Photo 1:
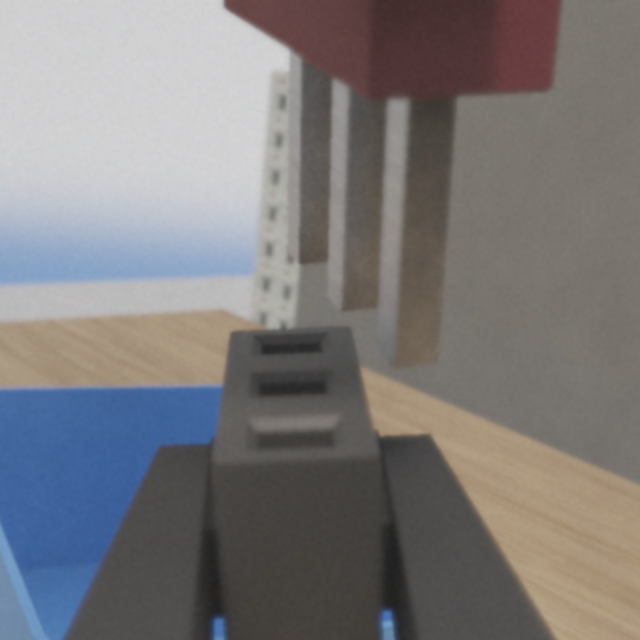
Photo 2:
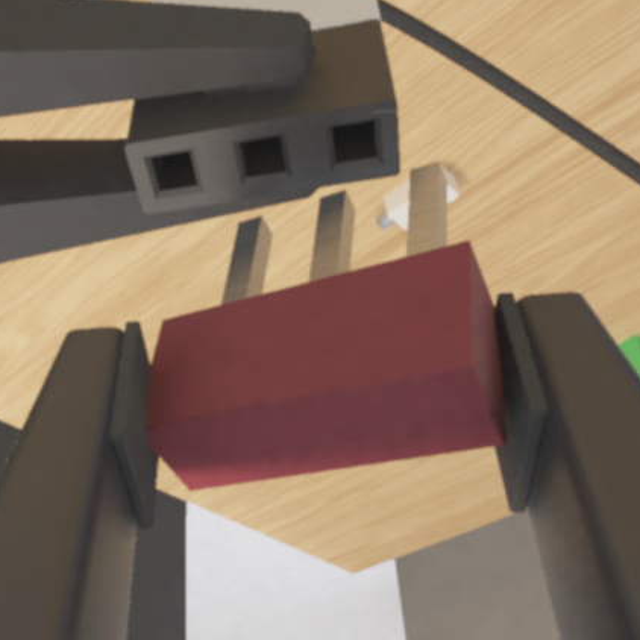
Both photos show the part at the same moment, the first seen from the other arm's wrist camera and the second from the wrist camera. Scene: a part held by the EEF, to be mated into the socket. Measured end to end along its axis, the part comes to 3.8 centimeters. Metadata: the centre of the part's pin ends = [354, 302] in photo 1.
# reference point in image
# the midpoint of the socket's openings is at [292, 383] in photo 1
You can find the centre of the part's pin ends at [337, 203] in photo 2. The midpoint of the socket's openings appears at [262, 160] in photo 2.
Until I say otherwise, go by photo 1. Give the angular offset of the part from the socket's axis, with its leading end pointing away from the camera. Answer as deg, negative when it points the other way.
8
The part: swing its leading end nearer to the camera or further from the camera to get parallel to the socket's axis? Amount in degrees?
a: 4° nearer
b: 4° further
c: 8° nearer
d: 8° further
c
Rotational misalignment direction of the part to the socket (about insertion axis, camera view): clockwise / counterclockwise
counterclockwise
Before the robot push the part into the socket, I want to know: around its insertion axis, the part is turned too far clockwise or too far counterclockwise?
Too far counterclockwise
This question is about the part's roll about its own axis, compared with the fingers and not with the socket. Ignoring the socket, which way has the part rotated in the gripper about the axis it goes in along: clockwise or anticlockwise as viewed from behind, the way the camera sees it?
anticlockwise
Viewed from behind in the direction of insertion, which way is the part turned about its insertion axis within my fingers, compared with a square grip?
Anticlockwise
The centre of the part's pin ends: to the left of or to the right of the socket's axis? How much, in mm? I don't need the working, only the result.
right, 5.3 mm
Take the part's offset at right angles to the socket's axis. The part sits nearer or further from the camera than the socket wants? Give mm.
Further, 9.2 mm.
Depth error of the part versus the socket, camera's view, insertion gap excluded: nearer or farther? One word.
farther
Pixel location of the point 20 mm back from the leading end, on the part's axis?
[363, 58]
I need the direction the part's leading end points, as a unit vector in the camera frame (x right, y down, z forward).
[-0.02, 0.88, 0.47]
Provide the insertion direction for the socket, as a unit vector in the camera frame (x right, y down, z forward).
[0.04, 0.94, 0.35]
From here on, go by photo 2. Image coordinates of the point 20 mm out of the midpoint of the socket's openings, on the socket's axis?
[263, 256]
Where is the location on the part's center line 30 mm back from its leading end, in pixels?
[317, 378]
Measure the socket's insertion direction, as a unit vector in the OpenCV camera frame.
[0.05, -0.75, 0.66]
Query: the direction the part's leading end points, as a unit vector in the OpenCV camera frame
[0.18, -0.79, 0.59]
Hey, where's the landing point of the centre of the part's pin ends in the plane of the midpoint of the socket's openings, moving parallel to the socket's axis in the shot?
[335, 185]
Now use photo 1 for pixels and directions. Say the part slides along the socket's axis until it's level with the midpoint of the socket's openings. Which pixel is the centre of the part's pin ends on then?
[355, 349]
